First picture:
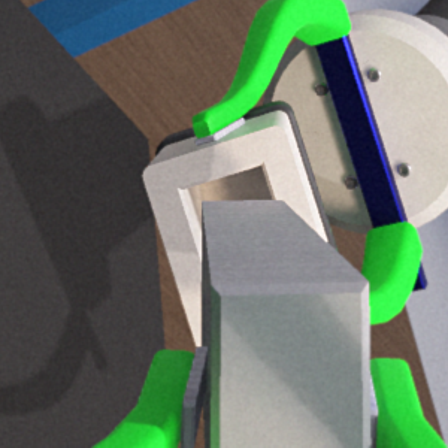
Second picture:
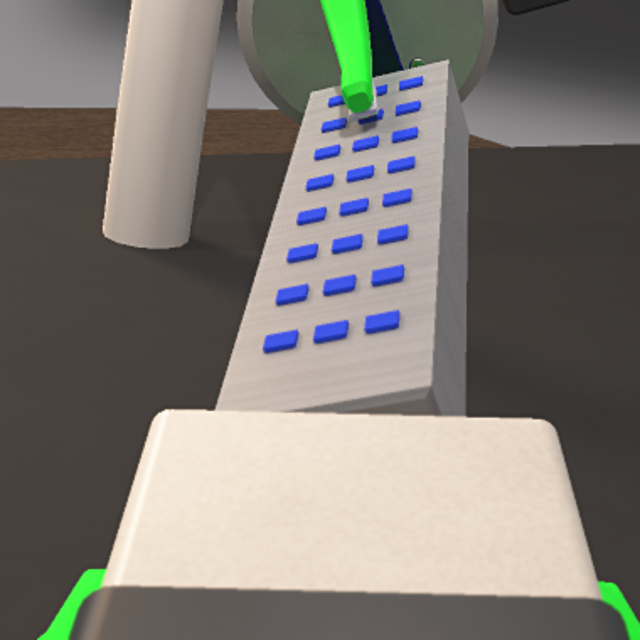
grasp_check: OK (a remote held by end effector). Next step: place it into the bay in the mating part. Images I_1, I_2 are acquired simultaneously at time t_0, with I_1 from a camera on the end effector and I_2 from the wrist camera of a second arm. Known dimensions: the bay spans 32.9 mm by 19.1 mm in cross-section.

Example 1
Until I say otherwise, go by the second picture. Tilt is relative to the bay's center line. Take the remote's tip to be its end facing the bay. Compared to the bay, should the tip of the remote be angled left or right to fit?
Right.
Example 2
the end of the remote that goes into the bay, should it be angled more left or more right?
right
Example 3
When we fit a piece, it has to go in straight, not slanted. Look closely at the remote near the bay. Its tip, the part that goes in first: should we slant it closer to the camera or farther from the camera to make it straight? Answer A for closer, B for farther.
A
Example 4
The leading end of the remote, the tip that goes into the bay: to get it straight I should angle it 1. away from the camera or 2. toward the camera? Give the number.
2
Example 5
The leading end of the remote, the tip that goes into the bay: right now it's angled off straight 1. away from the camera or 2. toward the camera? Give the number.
1
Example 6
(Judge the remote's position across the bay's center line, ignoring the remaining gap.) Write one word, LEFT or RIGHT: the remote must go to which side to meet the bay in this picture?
RIGHT
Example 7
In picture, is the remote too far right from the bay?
No
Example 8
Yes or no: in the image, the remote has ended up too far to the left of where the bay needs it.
Yes
